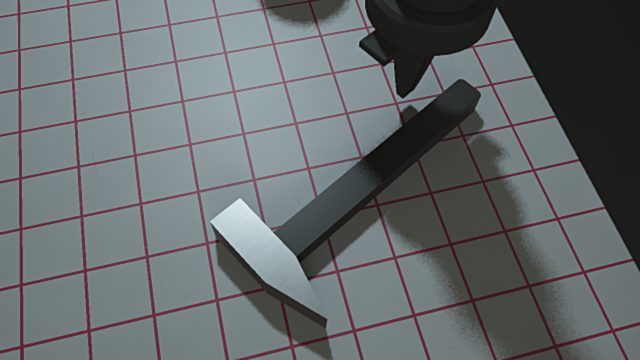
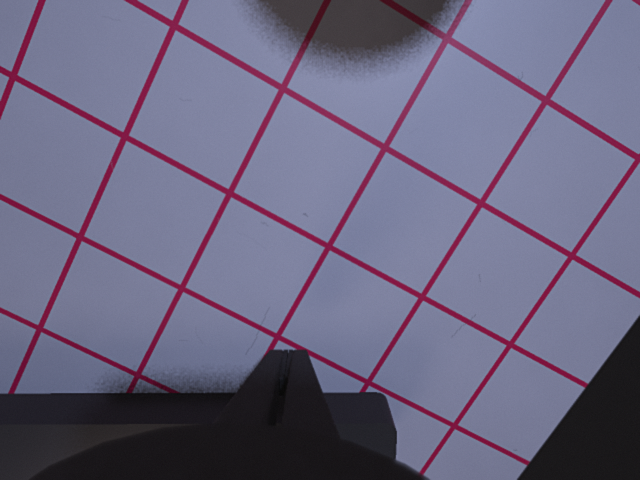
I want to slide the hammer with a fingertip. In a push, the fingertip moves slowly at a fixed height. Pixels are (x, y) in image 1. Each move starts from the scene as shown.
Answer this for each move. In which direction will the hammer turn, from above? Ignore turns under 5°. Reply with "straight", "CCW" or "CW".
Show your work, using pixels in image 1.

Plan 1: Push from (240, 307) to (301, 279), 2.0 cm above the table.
Center of mass: (280, 246)
Looking along the push, its line passes 2.9 cm right of the center of mass.
Pushing on the right turns it counterclockwise.
Answer: CCW

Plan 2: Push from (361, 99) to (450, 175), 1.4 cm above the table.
Center of mass: (280, 246)
Looking along the push, its line passes 12.6 cm left of the center of mass.
Pushing on the left turns it clockwise.
Answer: CW

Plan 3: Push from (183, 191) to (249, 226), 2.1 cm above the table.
Center of mass: (280, 246)
Looking along the push, its line passes 0.1 cm right of the center of mass.
That leaves almost no lever to turn it.
Answer: straight
